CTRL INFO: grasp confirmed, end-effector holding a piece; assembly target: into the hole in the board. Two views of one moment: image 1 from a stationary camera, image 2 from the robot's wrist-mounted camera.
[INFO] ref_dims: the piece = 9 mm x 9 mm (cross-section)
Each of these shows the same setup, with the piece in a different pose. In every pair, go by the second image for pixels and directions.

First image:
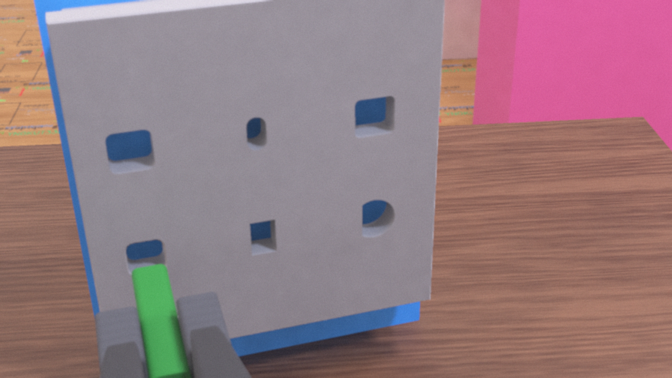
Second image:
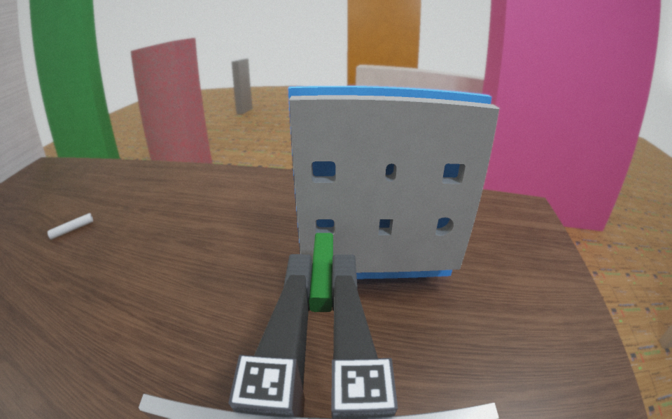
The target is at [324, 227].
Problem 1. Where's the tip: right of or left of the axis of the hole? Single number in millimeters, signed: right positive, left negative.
0.0

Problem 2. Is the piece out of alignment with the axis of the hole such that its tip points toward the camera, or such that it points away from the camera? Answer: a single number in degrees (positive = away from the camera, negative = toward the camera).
0

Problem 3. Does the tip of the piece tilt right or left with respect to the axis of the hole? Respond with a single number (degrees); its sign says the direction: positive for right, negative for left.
0

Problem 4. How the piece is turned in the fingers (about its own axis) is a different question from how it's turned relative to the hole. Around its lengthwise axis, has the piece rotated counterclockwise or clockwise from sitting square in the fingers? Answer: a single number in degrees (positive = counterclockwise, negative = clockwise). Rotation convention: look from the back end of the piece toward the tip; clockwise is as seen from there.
0

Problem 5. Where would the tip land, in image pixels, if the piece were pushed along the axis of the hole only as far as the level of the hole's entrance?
[324, 227]

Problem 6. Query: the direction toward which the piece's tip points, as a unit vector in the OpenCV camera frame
[0.00, -0.53, 0.85]

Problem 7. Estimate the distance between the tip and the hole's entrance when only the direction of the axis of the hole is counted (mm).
10.6 mm

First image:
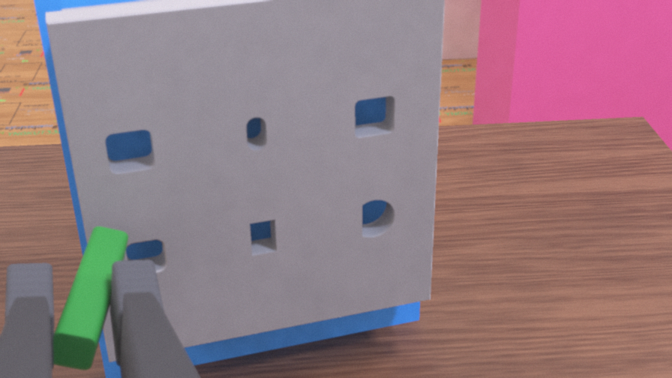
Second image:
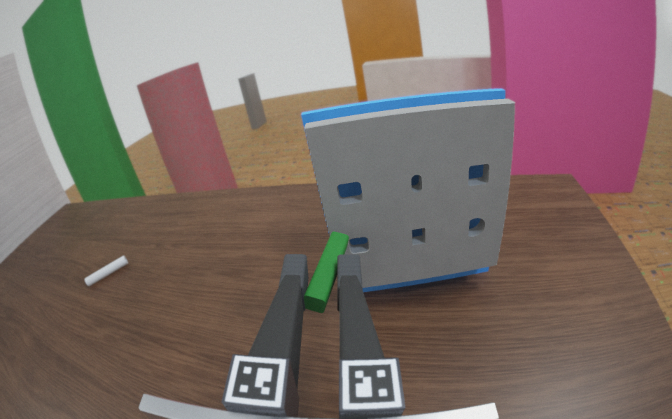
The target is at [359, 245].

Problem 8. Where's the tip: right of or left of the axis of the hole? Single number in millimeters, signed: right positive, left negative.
-9.9

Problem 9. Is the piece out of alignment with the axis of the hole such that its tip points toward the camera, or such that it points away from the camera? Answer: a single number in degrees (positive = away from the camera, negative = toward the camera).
-1

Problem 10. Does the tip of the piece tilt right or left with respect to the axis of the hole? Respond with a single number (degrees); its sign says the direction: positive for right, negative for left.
14

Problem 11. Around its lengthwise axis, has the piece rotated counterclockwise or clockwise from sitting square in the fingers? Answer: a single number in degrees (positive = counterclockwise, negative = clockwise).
-7

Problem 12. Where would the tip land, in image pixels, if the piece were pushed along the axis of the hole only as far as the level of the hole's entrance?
[339, 232]

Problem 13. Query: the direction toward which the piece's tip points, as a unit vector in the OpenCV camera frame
[0.24, -0.54, 0.81]

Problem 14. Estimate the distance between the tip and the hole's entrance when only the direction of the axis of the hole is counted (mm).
6.5 mm

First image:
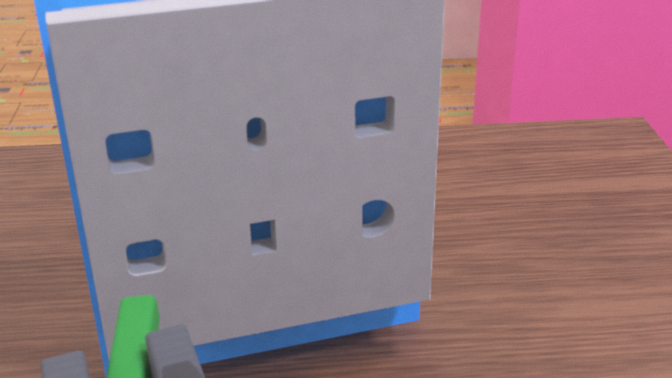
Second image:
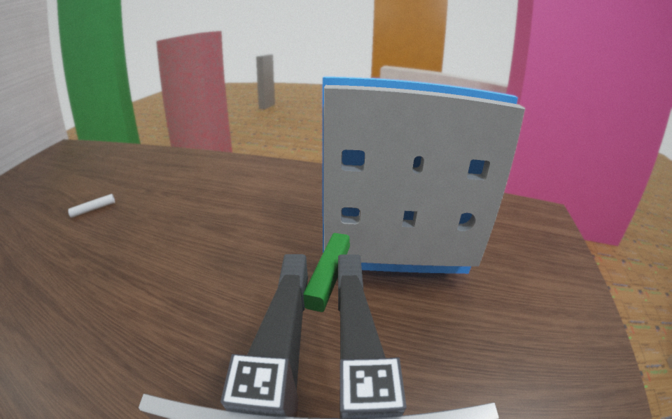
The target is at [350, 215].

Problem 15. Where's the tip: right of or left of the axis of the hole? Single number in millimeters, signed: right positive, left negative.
-3.6

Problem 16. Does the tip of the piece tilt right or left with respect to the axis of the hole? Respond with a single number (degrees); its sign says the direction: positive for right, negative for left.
11

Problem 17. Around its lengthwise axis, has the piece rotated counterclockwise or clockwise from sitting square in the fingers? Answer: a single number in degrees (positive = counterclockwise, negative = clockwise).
2

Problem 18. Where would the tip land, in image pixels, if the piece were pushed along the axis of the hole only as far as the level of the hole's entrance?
[343, 220]

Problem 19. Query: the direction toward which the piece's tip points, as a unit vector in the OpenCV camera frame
[0.27, -0.51, 0.82]

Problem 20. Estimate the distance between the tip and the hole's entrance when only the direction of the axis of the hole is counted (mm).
17.7 mm
